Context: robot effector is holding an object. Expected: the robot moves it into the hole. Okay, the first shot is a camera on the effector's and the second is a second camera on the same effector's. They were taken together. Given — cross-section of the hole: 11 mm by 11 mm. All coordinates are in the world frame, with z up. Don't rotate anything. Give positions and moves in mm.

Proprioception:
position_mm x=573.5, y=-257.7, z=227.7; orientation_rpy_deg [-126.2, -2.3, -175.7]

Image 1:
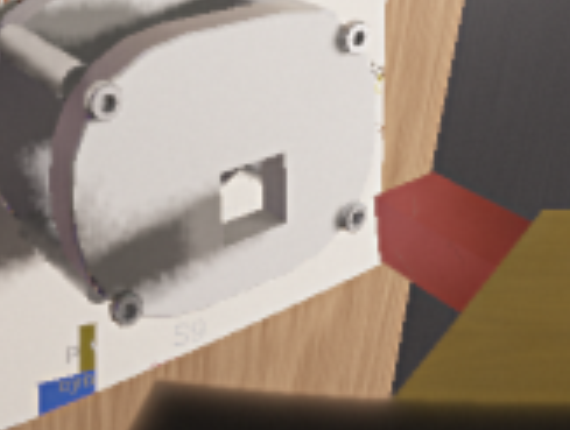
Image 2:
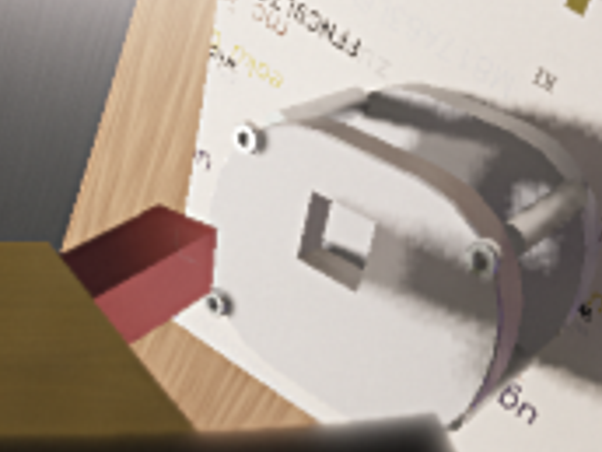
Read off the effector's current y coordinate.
-257.7
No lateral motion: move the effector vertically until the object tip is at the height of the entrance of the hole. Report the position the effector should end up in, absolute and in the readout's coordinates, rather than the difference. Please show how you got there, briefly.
Now at x=573.5, y=-257.7, z=227.7
Move by x=0.0, y=0.0, z=-17.7
x: 573.5 + 0.0 = 573.5
y: -257.7 + 0.0 = -257.7
z: 227.7 - 17.7 = 210.0
Answer: x=573.5, y=-257.7, z=210.0
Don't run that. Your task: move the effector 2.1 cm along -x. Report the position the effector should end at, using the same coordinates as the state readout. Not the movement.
x=552.5, y=-257.7, z=227.7
